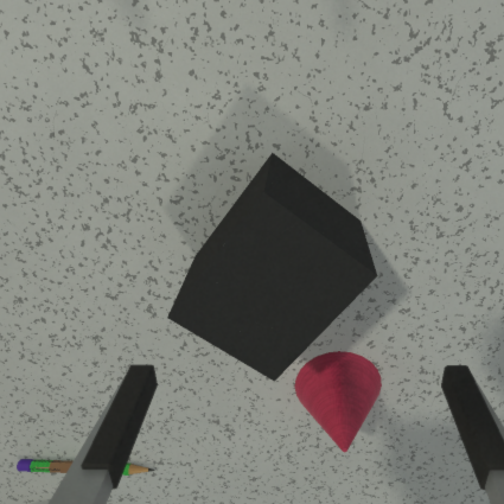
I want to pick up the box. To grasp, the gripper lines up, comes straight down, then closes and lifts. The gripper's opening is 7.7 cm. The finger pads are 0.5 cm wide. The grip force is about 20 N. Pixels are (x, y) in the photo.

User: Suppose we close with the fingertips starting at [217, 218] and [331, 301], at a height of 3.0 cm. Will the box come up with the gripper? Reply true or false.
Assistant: true
